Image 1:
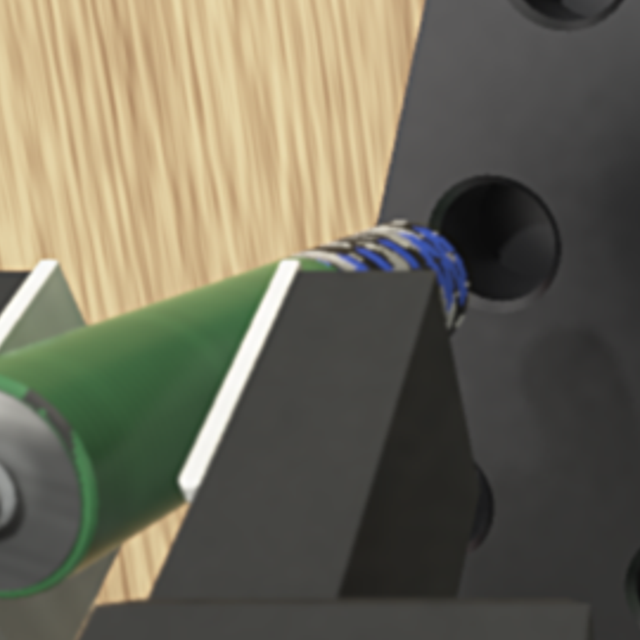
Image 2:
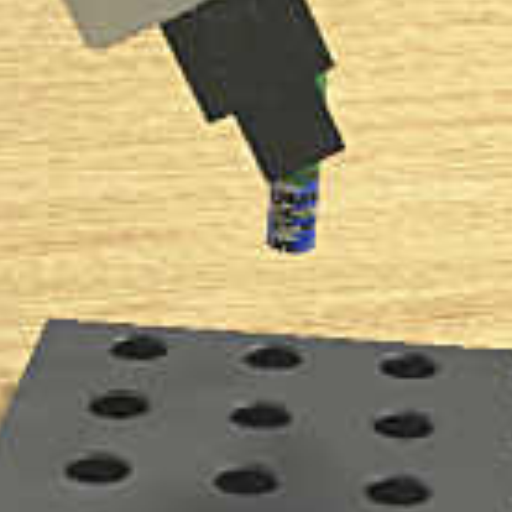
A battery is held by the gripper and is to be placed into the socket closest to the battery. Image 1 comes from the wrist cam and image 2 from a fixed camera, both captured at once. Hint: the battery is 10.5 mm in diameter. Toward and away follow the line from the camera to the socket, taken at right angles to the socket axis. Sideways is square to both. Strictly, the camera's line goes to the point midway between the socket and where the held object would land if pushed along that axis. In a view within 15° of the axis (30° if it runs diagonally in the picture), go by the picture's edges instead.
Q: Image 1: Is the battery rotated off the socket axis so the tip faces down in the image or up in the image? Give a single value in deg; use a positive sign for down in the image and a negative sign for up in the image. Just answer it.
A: 2

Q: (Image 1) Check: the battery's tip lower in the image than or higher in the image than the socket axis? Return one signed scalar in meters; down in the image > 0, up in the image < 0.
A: 0.000

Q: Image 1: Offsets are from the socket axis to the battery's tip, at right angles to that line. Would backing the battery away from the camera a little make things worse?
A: No

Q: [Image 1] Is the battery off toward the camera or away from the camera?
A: toward the camera

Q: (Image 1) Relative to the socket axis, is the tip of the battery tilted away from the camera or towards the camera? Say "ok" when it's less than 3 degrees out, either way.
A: ok

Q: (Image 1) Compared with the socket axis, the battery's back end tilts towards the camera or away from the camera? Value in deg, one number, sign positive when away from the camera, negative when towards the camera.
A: -1
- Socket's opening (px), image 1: (493, 244)
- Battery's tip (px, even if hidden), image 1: (406, 286)
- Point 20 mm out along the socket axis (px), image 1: (410, 291)
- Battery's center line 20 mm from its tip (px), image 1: (272, 350)
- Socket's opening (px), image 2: (272, 356)
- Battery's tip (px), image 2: (290, 245)
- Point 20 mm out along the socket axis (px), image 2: (275, 271)
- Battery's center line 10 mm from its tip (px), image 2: (293, 201)
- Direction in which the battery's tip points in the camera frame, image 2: [-0.06, 0.93, 0.37]
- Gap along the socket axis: 0.027 m
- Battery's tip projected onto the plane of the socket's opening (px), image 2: (285, 361)
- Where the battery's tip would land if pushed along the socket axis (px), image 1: (520, 223)

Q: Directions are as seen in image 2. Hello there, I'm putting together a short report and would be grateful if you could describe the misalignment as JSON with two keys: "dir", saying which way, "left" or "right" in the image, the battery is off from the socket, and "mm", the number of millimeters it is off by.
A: {"dir": "right", "mm": 3}

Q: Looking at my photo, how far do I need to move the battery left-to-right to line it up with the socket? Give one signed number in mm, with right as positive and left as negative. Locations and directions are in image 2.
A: -3 mm
